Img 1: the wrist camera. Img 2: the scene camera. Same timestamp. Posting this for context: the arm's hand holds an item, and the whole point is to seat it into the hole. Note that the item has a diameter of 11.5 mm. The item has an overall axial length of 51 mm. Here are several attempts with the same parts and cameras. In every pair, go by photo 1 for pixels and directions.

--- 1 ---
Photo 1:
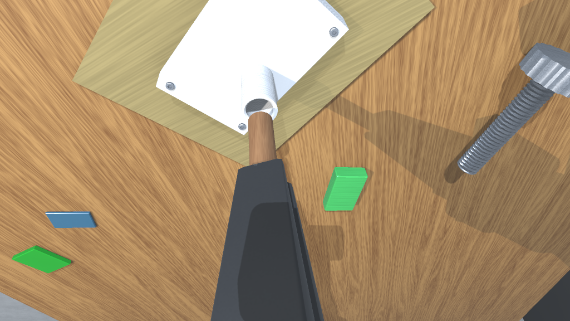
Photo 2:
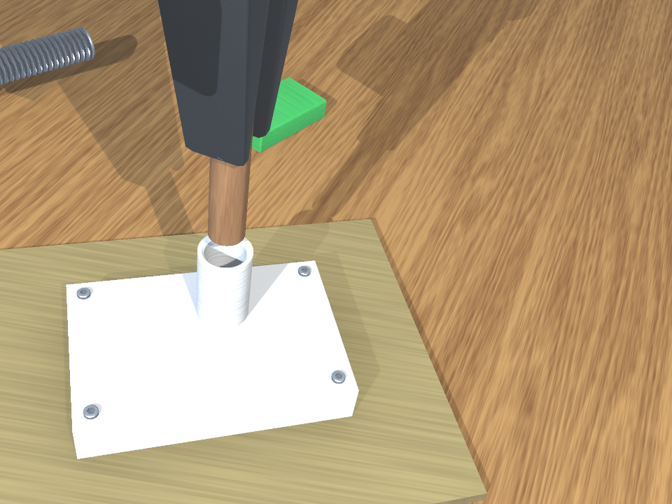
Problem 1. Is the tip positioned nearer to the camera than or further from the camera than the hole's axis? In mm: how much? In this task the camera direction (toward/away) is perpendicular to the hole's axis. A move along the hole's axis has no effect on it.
0.0 mm
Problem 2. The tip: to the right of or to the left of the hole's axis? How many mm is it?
0.0 mm
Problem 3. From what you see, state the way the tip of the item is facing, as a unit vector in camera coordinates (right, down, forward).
[-0.10, -0.72, 0.69]

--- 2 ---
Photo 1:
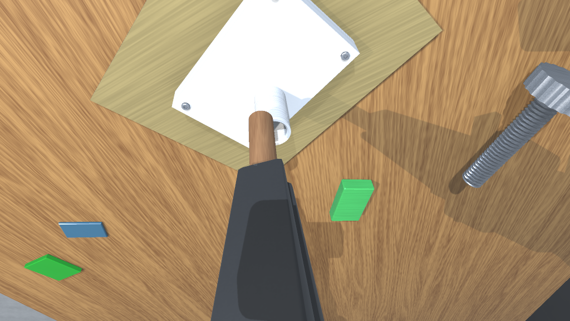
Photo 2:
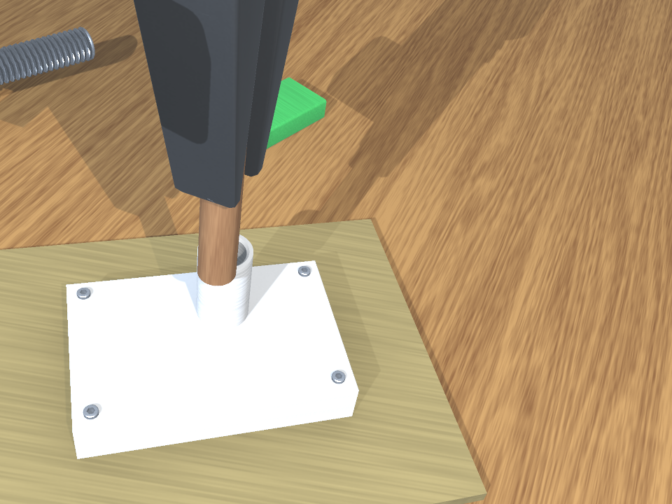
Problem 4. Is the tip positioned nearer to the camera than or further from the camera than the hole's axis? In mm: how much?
Nearer, 12.0 mm
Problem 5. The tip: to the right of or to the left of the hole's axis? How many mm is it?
Left, 5.7 mm
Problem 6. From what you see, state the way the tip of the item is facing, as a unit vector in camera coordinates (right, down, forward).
[-0.09, -0.73, 0.68]
